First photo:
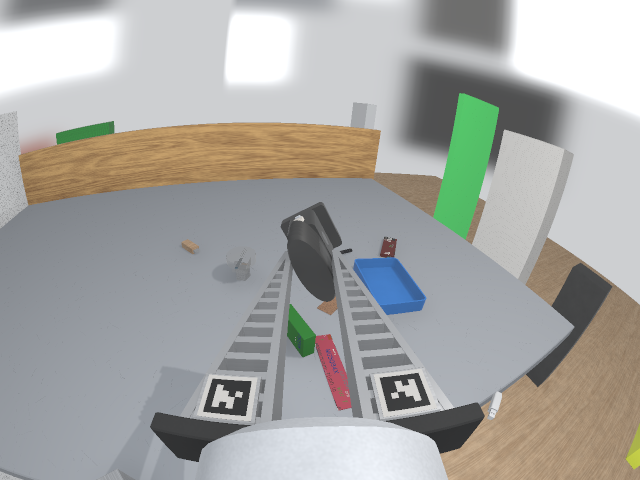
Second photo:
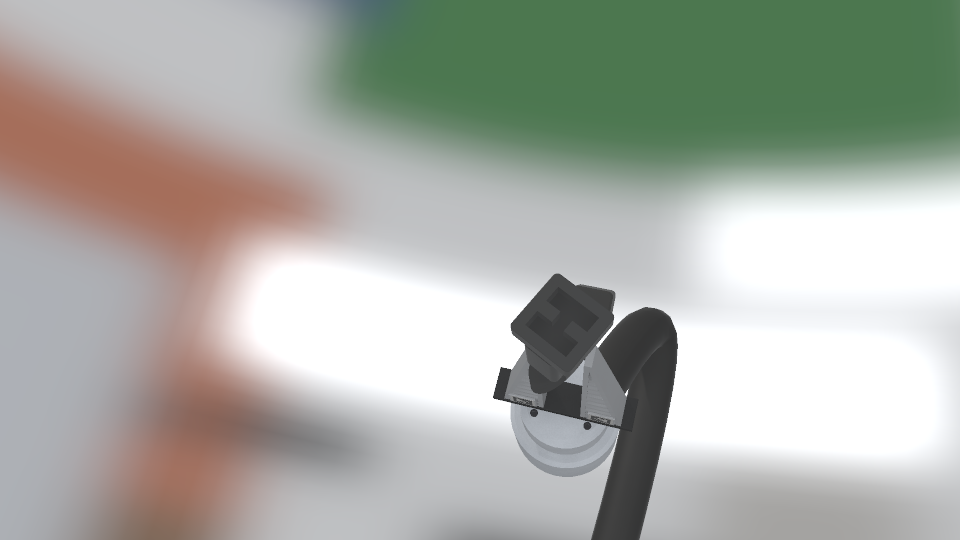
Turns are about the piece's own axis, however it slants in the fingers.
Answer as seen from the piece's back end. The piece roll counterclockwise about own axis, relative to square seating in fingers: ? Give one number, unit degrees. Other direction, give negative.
26

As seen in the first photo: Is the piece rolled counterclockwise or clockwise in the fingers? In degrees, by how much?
counterclockwise, 26°

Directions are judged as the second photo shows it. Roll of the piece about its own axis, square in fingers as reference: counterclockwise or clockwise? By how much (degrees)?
clockwise, 26°

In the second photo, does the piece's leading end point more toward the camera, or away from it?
toward
